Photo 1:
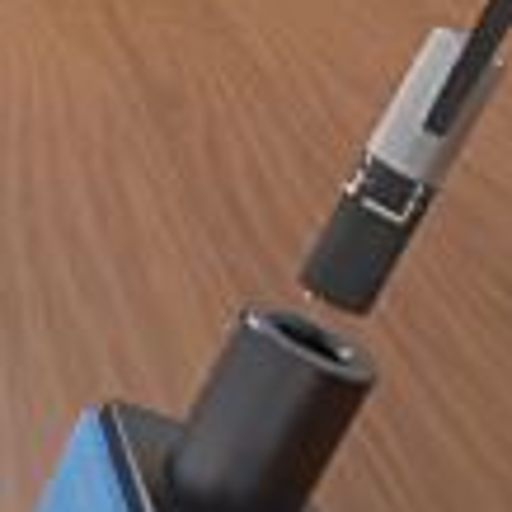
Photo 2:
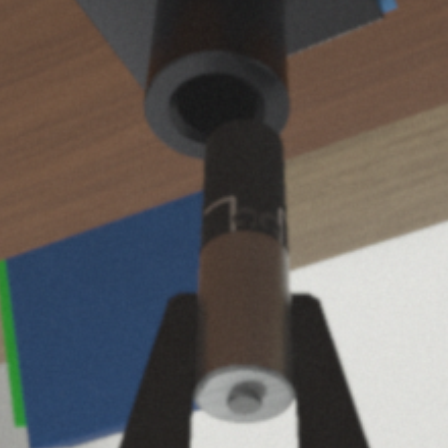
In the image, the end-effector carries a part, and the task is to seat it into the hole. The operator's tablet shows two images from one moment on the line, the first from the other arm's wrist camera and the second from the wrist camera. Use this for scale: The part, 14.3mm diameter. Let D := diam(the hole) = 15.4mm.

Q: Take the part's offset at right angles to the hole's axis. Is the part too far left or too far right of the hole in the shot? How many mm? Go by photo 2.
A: Right, 5 mm
